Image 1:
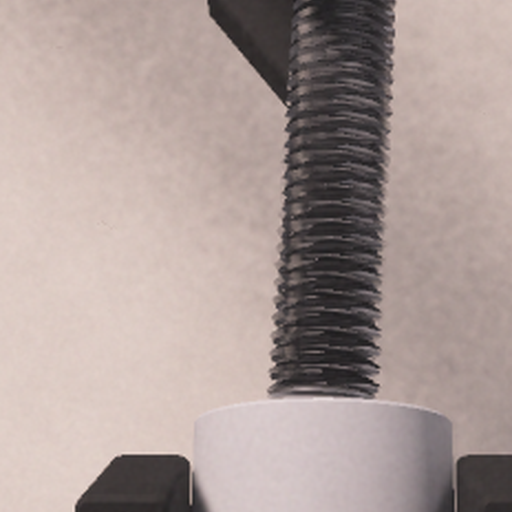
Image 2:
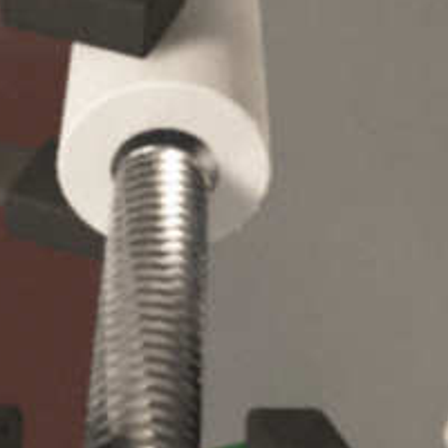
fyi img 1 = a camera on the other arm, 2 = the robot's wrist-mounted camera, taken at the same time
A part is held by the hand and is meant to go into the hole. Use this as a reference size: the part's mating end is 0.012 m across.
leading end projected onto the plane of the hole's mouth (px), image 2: (161, 171)
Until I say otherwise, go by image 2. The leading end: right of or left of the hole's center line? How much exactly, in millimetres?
left, 0.4 mm
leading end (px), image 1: (322, 404)
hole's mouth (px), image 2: (164, 171)
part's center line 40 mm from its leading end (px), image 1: (342, 49)
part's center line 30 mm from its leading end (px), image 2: (148, 368)
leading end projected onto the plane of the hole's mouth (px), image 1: (322, 421)
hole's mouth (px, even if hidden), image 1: (322, 422)
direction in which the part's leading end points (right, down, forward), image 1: [-0.05, 0.95, -0.30]
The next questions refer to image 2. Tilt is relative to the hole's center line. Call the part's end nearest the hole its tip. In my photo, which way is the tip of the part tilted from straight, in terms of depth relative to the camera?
Toward the camera
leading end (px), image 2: (161, 180)
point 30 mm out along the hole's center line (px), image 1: (322, 151)
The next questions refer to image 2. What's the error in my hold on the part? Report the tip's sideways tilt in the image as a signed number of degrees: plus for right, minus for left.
2°
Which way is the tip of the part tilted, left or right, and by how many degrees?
Right, 2 degrees
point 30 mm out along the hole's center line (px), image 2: (160, 346)
